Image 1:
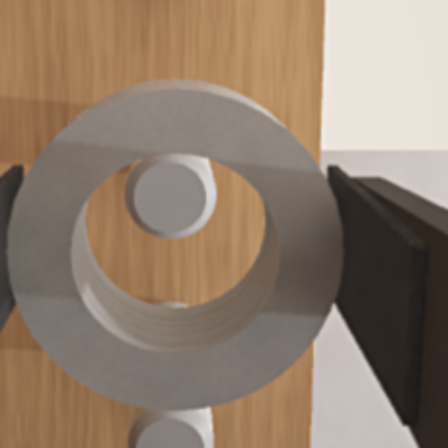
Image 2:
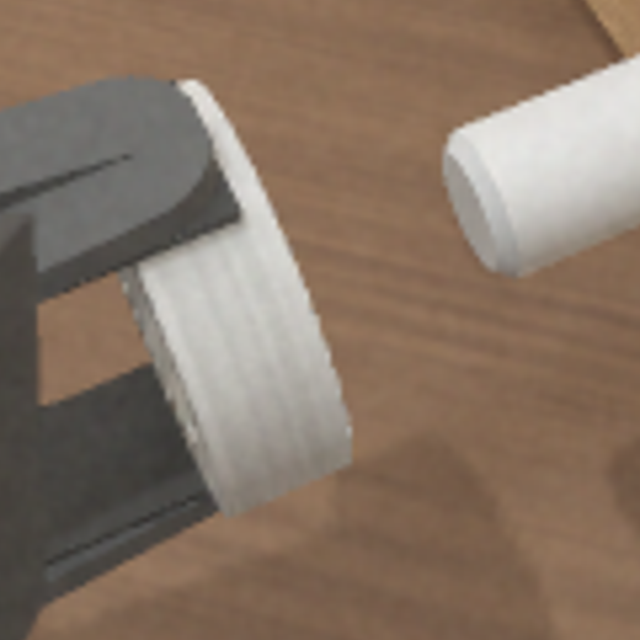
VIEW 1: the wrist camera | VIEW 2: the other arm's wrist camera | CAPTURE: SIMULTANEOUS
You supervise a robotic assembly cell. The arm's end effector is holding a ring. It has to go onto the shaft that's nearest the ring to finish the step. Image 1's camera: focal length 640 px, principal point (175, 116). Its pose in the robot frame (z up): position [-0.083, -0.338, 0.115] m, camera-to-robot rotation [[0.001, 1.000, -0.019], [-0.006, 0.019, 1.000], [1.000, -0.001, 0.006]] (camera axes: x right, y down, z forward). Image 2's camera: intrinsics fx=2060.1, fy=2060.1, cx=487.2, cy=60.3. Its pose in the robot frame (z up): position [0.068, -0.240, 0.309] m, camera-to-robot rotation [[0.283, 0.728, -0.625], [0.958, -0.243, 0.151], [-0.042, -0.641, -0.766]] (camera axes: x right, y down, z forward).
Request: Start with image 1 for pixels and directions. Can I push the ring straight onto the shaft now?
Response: Yes. It's lined up and straight, so push it straight on.

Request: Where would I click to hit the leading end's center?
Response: (175, 222)

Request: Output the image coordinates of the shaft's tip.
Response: (170, 197)

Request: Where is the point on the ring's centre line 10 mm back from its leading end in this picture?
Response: (175, 244)

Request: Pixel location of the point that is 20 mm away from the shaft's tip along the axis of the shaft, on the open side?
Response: (170, 230)

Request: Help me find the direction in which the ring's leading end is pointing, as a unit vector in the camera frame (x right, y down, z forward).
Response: [0.00, -0.15, 0.99]

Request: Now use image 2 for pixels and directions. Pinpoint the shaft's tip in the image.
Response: (469, 211)

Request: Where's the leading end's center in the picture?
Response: (270, 270)

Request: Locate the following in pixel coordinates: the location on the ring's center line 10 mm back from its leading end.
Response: (188, 305)

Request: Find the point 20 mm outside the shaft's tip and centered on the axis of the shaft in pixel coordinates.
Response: (310, 278)

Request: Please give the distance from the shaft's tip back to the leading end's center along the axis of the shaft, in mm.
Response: 24 mm

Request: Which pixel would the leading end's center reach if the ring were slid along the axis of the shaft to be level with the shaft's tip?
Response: (459, 191)

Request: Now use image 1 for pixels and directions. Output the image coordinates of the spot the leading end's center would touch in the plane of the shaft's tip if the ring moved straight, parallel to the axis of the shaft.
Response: (174, 185)
